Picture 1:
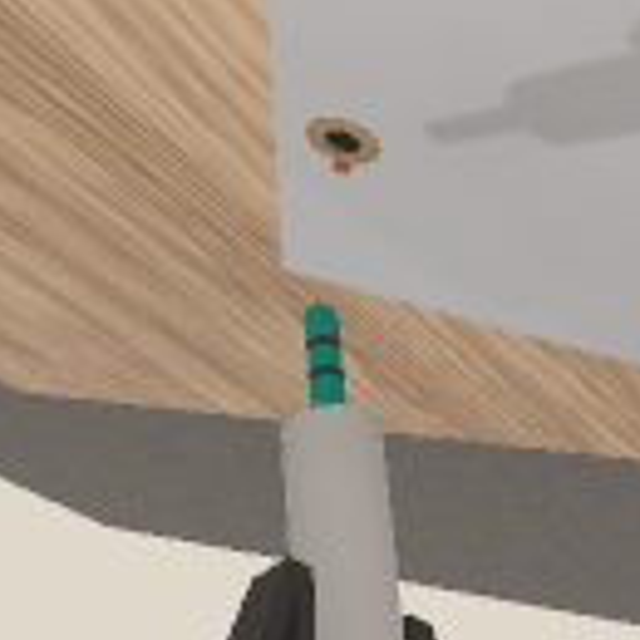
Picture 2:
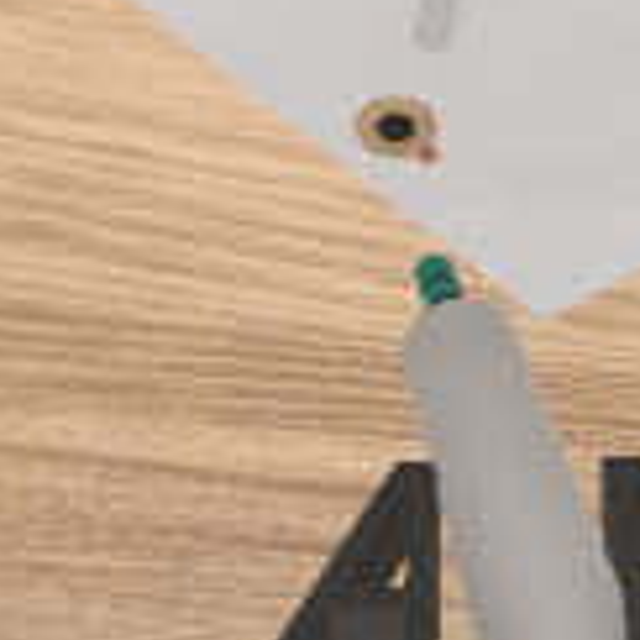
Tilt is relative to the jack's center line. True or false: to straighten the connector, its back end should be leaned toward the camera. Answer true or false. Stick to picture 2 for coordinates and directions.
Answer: false
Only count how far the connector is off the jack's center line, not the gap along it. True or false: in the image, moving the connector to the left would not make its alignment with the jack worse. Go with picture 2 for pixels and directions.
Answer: True
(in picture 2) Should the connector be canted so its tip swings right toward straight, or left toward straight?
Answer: Right
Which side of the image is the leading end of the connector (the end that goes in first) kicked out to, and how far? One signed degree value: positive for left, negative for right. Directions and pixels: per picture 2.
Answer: 8.7°
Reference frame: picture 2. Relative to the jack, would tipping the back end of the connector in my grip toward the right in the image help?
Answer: No
